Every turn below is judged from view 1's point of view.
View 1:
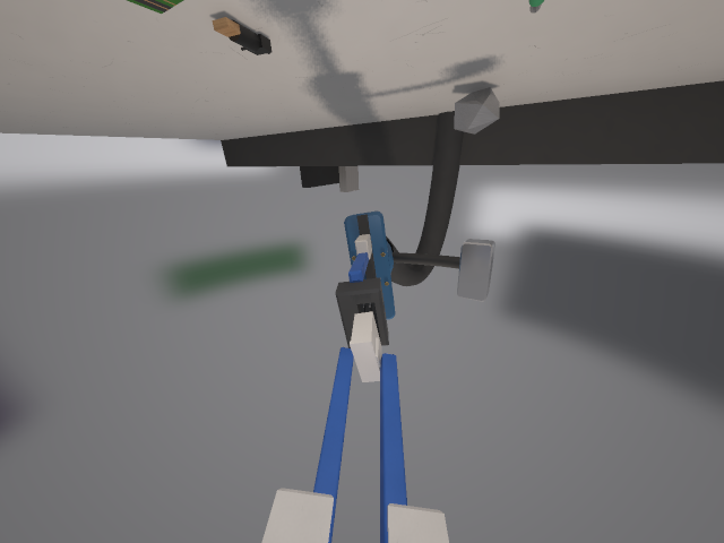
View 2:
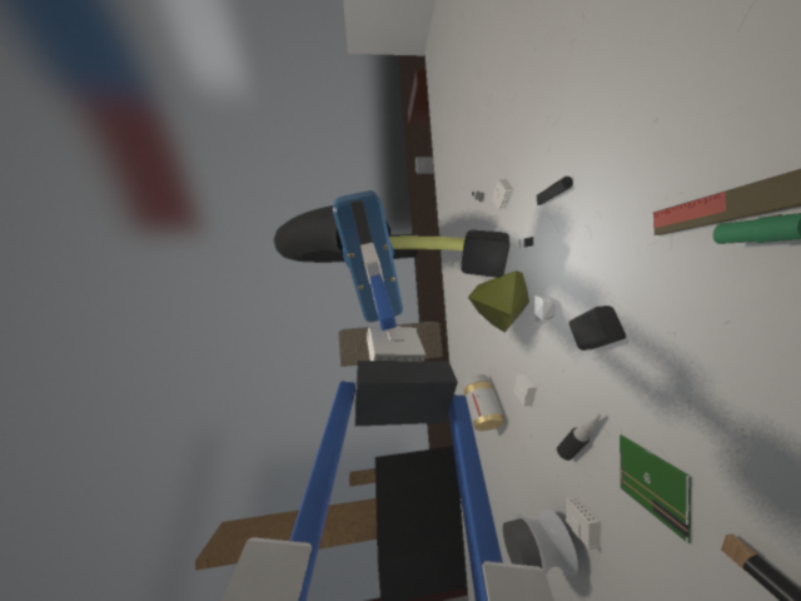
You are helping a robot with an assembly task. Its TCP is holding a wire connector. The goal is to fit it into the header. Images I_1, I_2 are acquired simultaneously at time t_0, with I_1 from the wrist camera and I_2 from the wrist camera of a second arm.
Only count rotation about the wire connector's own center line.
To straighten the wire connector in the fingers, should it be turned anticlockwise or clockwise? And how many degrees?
20° clockwise

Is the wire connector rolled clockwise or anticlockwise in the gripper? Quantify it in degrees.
20° anticlockwise
